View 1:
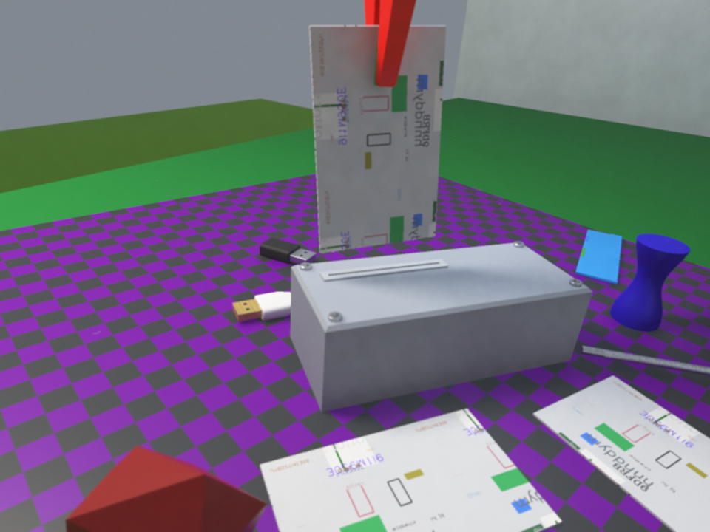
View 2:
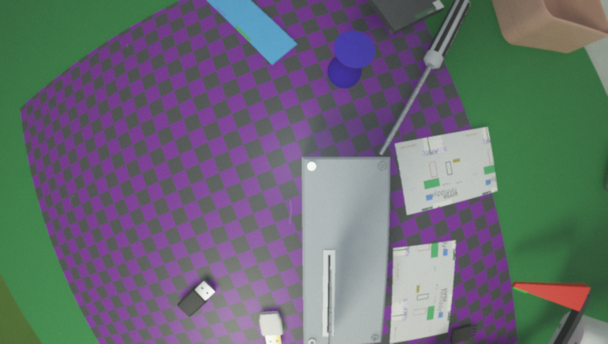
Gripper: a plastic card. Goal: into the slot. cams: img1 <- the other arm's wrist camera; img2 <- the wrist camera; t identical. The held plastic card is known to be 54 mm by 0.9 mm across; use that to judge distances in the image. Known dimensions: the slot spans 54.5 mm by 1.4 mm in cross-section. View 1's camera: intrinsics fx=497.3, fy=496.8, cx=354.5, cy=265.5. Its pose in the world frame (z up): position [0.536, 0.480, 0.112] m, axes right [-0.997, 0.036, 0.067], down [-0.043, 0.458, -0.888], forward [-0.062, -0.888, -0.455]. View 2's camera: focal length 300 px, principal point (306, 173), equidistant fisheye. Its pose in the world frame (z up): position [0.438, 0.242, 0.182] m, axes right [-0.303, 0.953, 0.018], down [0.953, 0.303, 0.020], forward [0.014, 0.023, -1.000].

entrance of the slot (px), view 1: (386, 268)
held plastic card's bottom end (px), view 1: (379, 244)
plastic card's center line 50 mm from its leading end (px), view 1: (380, 126)
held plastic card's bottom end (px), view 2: (329, 310)
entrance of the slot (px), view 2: (328, 296)
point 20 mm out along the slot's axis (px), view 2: (331, 310)
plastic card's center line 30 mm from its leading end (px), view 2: (329, 340)
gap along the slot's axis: 12.2 mm
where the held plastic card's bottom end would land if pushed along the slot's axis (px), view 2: (328, 302)
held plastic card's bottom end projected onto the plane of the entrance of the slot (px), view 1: (377, 269)
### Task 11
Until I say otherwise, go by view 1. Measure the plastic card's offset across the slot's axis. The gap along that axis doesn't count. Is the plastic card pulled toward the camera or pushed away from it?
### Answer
pulled
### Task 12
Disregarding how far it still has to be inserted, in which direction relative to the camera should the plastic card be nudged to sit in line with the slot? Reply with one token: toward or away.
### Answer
away
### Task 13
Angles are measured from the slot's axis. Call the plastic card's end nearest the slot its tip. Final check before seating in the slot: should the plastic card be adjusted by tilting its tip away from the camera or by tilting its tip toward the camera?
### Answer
It should be adjusted by tilting its tip 3.3° away from the camera.
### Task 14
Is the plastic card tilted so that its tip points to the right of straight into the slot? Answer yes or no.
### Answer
yes
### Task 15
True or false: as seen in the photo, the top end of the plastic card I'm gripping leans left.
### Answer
True
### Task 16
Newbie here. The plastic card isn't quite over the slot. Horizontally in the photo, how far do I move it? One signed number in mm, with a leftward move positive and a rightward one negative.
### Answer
-4.0 mm
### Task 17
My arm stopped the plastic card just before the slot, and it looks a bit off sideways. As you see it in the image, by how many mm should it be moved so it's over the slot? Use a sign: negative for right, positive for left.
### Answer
-4.0 mm
